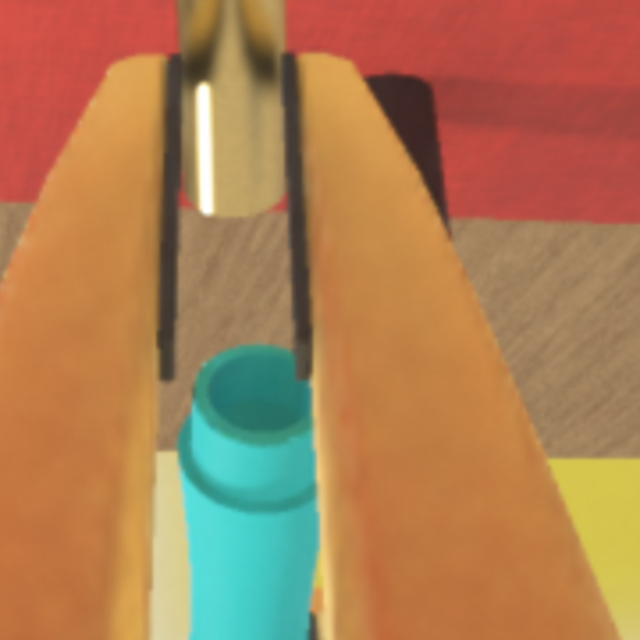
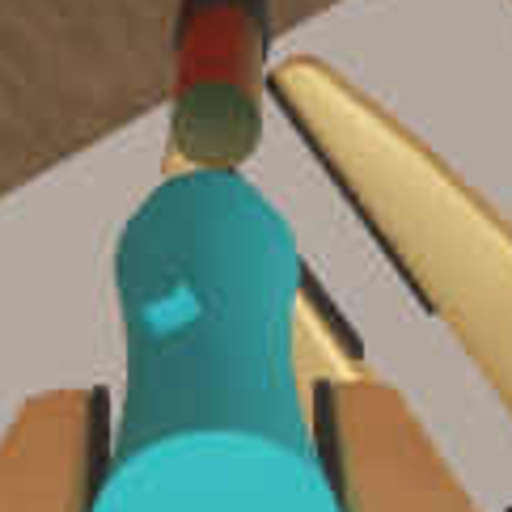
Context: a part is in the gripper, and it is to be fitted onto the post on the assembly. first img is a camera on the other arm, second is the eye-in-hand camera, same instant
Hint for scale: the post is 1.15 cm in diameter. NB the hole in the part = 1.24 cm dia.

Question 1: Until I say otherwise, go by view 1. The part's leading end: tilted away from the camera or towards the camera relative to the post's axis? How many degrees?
away, 0.1°
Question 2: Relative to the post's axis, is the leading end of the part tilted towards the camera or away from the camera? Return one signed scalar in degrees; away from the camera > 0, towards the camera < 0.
0.1
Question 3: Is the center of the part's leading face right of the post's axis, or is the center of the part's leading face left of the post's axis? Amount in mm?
right, 3 mm
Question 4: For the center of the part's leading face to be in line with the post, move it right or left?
left
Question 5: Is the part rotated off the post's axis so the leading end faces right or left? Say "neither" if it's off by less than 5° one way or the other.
neither
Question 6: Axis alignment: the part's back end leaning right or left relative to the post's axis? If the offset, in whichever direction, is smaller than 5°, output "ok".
ok
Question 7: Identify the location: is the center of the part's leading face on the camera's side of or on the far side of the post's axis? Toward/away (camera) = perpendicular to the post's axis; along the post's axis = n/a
camera's side
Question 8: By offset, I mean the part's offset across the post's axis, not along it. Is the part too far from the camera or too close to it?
Too close to the camera, by 3 mm.
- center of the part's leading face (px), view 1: (261, 391)
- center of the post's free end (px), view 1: (234, 183)
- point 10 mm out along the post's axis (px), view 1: (236, 252)
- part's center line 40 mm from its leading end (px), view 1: (249, 616)
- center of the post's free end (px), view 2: (215, 125)
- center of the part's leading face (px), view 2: (205, 238)
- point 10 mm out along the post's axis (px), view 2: (213, 151)
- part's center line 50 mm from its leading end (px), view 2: (212, 432)
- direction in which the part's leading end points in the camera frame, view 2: [0.03, -0.32, 0.95]
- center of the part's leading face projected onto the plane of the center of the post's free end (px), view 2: (212, 155)
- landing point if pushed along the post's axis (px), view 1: (257, 200)
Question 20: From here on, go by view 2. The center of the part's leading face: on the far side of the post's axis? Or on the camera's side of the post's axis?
far side
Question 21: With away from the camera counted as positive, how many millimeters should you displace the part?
-4 mm
